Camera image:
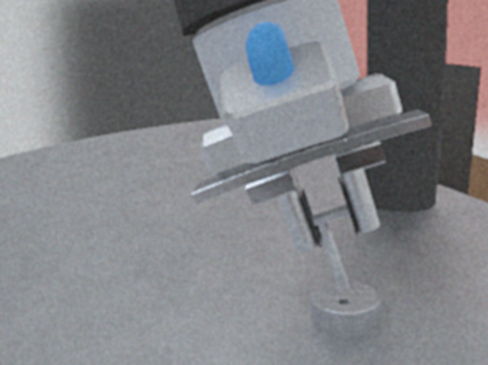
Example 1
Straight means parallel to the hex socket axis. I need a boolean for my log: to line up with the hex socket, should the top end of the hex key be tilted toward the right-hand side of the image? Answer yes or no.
yes
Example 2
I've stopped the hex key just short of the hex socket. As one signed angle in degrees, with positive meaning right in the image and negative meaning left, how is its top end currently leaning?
-18°
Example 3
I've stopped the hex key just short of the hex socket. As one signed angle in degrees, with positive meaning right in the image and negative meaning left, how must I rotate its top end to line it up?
18°
